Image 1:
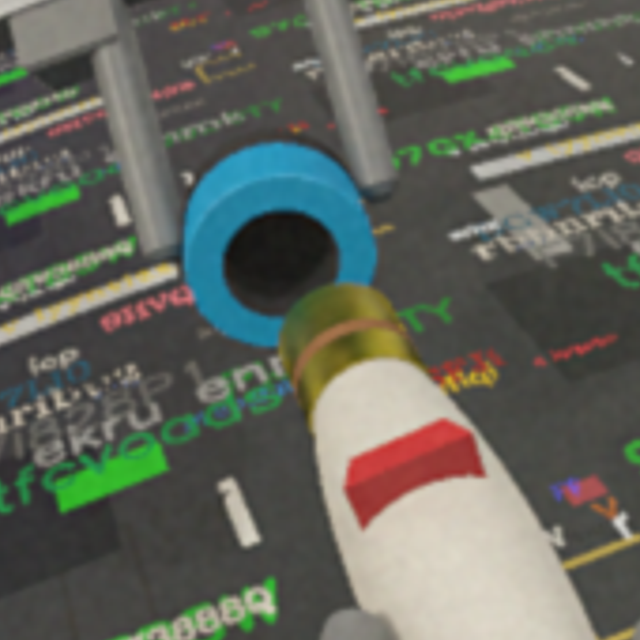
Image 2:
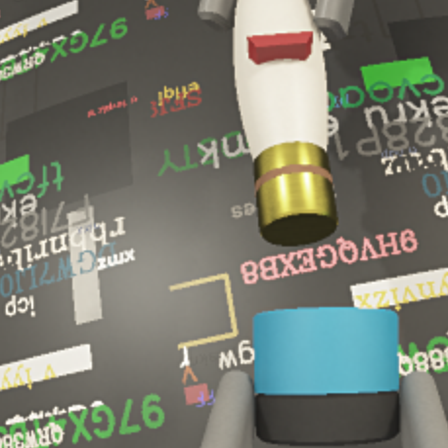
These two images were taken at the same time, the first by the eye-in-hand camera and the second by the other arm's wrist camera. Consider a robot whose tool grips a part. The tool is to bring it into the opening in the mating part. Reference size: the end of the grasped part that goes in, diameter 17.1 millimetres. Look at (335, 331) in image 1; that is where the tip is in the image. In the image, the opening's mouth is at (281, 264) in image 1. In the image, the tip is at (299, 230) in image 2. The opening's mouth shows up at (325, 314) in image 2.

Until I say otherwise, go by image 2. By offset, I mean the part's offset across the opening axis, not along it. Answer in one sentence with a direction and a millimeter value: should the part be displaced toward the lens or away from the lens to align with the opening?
It should be displaced 4.3 mm toward the lens.
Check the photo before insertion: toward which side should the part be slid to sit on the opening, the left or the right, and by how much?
The right, 5.1 mm
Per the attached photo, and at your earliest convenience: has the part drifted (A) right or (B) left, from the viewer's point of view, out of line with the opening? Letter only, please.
B
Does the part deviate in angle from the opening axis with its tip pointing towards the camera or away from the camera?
Towards
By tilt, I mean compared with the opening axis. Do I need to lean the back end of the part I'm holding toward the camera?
Yes.
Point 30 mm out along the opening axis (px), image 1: (298, 354)
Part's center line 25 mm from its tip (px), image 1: (390, 445)
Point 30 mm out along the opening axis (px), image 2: (323, 174)
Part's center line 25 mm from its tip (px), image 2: (287, 135)
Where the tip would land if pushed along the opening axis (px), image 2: (300, 317)
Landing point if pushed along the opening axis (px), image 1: (321, 277)
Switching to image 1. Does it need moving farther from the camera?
No.
